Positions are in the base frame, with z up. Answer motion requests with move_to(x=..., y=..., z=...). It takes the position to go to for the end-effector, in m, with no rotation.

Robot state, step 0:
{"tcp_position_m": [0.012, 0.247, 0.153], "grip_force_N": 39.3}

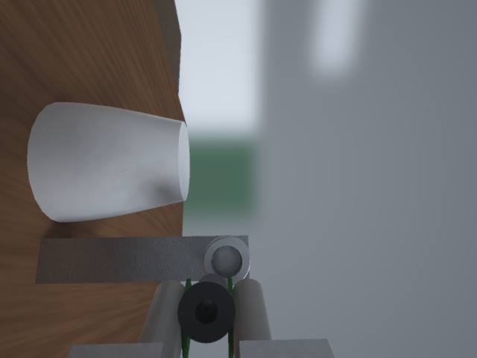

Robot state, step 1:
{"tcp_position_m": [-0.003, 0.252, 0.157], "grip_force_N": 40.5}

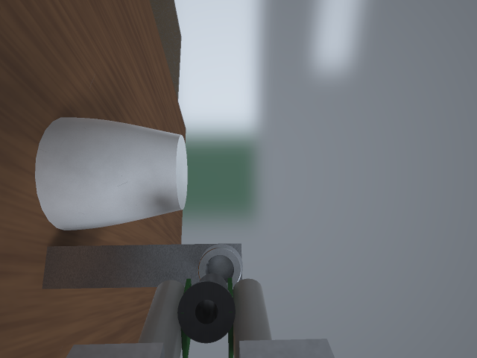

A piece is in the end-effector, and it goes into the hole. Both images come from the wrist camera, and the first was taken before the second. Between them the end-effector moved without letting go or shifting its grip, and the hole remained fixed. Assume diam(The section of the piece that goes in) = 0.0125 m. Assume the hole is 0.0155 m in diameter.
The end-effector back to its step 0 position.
move_to(x=0.012, y=0.247, z=0.153)
